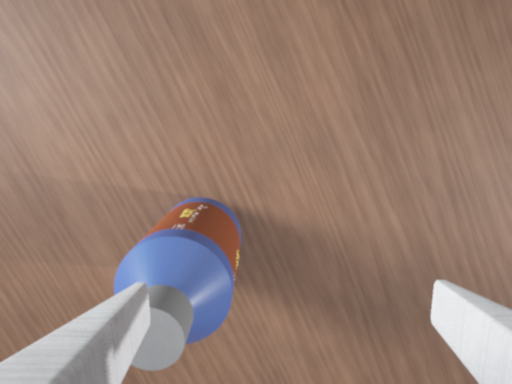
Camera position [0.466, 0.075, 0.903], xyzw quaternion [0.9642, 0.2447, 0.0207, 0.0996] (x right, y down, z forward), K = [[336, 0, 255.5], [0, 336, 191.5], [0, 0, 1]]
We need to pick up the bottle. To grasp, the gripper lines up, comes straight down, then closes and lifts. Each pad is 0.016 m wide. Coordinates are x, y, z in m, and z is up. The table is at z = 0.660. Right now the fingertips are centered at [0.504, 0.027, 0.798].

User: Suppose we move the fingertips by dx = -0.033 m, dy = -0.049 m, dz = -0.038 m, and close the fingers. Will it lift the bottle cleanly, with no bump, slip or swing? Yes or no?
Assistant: Yes
